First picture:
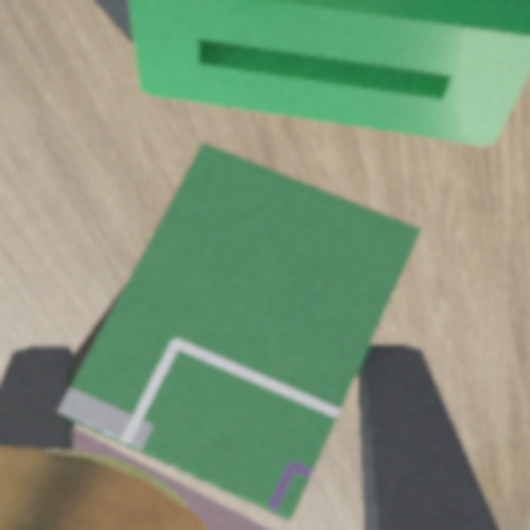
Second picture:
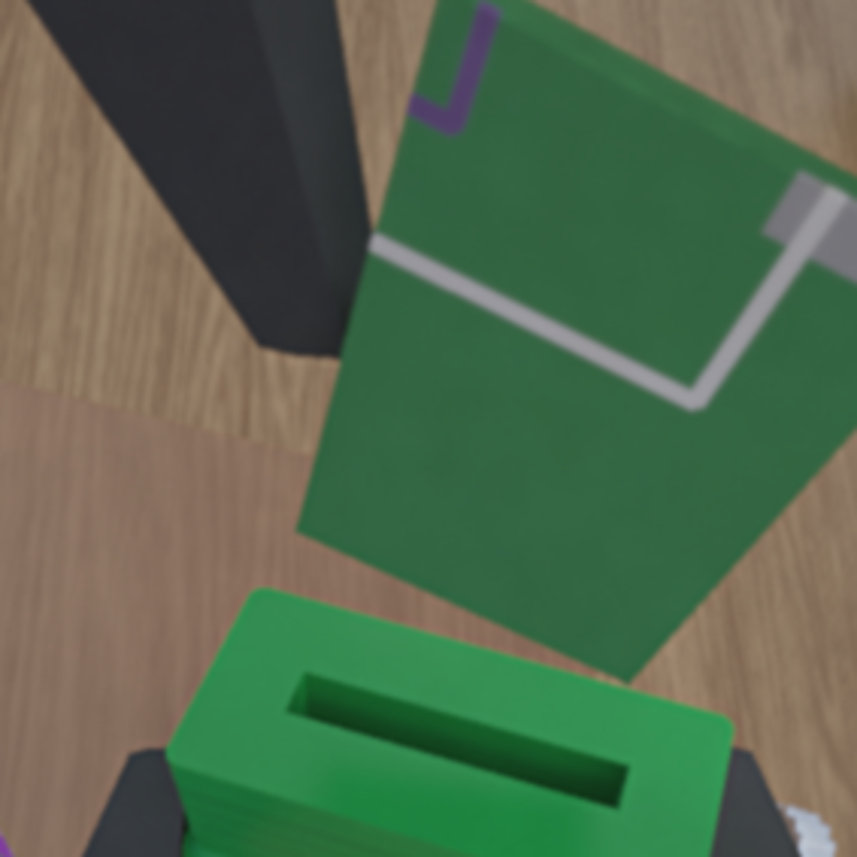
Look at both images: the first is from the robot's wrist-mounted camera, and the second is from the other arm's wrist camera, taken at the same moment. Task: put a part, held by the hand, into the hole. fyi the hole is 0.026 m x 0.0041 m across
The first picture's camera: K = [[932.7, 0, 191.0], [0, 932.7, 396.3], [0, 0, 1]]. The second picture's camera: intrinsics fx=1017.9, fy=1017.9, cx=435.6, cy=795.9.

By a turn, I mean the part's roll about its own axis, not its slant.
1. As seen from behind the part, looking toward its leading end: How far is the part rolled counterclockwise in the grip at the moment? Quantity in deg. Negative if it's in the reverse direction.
0
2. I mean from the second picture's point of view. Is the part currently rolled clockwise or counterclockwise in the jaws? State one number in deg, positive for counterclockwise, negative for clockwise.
0
